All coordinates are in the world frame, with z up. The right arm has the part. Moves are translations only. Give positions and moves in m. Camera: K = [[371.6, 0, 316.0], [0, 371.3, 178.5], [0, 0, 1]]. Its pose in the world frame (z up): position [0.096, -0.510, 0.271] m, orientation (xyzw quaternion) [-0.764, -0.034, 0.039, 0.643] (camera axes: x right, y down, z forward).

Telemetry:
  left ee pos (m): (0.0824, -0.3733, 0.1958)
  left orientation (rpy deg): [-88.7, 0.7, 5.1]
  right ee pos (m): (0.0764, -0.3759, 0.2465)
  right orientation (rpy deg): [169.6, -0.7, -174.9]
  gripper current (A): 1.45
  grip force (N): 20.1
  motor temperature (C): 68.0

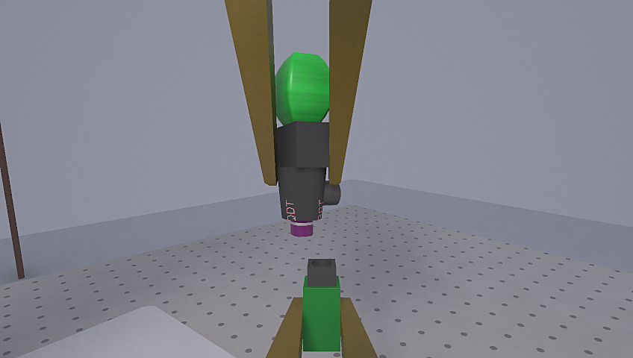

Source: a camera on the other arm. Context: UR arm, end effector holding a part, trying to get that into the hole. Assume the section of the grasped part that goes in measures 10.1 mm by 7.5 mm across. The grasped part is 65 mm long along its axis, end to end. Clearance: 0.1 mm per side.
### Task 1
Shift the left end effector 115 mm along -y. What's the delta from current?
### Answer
(0.0000, -0.1150, 0.0000)
